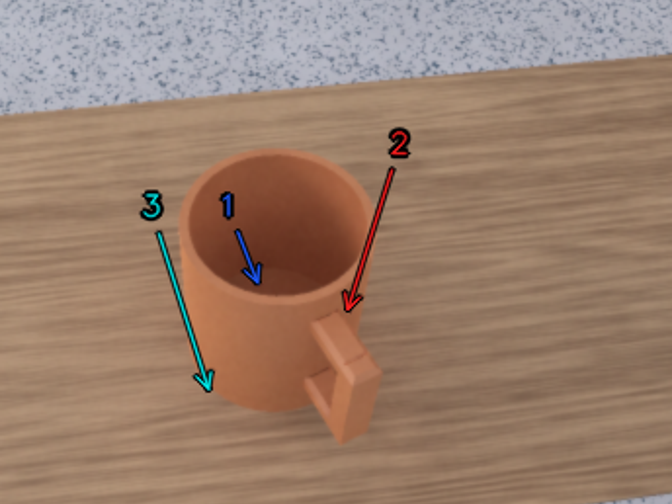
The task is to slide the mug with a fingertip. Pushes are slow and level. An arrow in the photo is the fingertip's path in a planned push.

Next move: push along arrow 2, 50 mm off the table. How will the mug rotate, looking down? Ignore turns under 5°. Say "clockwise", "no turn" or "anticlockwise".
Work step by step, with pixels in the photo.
The push goes from (392, 169) to (347, 309).
In the photo, it goes mostly down.
The center of mass is at (281, 302). Projected to the push's height, it's at (282, 281).
The push's line passes right of the center of mass.
Pushing down, right of the center of mass, turns it clockwise.
Answer: clockwise
